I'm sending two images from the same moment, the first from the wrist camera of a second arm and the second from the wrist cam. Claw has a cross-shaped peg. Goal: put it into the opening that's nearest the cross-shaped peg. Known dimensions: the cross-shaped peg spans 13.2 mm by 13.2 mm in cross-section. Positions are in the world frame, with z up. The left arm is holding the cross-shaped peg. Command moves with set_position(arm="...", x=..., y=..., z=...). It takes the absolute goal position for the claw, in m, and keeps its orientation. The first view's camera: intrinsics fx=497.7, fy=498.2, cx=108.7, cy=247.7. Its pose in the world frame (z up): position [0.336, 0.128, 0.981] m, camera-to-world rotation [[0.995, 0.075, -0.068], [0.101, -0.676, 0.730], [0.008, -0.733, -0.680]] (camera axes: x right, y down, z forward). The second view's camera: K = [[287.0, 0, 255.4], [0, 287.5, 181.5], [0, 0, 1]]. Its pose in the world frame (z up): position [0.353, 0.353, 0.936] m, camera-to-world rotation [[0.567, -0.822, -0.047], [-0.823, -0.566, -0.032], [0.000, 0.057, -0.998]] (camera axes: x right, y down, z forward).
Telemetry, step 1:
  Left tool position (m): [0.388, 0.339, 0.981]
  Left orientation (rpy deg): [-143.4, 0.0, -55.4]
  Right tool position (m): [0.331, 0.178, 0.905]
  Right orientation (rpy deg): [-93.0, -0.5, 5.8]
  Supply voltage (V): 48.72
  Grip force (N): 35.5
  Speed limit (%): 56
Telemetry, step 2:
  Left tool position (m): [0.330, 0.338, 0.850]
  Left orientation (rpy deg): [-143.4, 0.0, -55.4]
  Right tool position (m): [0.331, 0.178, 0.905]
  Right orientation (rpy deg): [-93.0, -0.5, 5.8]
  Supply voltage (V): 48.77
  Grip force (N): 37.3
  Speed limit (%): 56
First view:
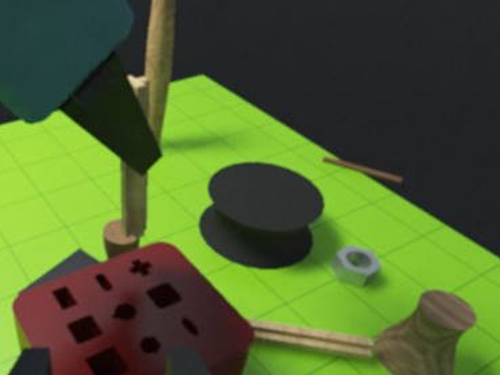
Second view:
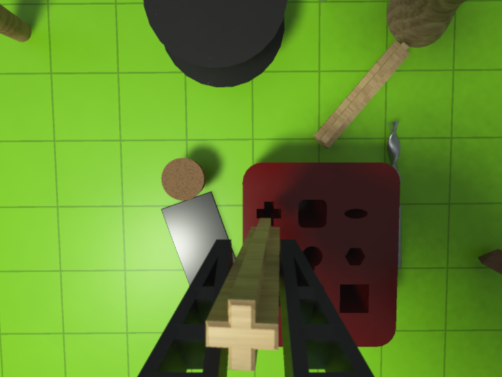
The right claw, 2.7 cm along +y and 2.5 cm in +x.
set_position(arm="right", x=0.356, y=0.205, z=0.905)
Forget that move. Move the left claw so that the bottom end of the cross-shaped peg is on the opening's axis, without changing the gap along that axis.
set_position(arm="left", x=0.335, y=0.338, z=0.850)
